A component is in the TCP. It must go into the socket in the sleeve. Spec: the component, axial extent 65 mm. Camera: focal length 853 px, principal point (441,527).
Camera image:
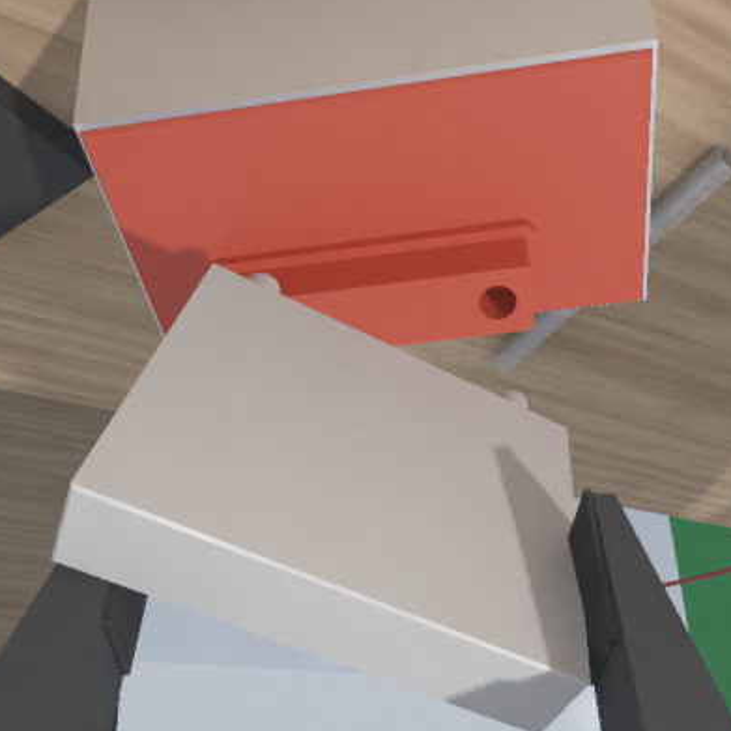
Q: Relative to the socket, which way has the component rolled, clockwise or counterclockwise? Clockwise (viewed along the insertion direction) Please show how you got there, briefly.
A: Across its leading end, its midline runs from (246,280) to (524,409)
Matched to the socket, that would run from (245,360) to (544,334)
So it's rolled about 34° clockwise
So: clockwise
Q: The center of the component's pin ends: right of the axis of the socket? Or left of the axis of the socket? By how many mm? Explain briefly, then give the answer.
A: Leading end at (391,348), socket at (371,318)
Gap along the axis ≈ 12.8 mm
Pushed straight in, it lands at (393,308)
Its miss has a component of 20.9 px right
Scale that way ≈ 5.52 px/mm
Offset = 20.9 / 5.52 = 3.8 mm
So: right, 3.8 mm
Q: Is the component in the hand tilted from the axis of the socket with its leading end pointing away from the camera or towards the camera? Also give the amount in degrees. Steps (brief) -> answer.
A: Leading end at (391,348)
50 mm back along its center line: (349,540)
If it were straight, that would be at (380,566)
The difference has a component of 22.4 px towards the camera
At about 5.29 px/mm, that's 22.4 / 5.29 = 4.2 mm
Its back end leans asin(4.2 / 50) = 5° that way, so its leading end points away from the camera
So: away, 5 deg
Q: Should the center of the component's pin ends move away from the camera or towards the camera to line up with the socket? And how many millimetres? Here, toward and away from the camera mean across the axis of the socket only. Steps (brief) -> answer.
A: Leading end at (391,348), socket at (371,318)
Gap along the axis ≈ 12.8 mm
Pushed straight in, it lands at (393,308)
Its miss has a component of 12.2 px towards the camera
Scale that way ≈ 4.82 px/mm
Offset = 12.2 / 4.82 = 2.5 mm
So: away, 2.5 mm
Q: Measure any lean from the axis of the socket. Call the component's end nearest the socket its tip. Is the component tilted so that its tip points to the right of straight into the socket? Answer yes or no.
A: yes
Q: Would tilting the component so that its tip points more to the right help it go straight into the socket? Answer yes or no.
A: no
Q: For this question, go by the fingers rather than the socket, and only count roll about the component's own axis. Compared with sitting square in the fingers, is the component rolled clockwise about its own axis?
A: yes
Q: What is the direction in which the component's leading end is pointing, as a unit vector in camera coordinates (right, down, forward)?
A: [0.06, -0.64, 0.76]
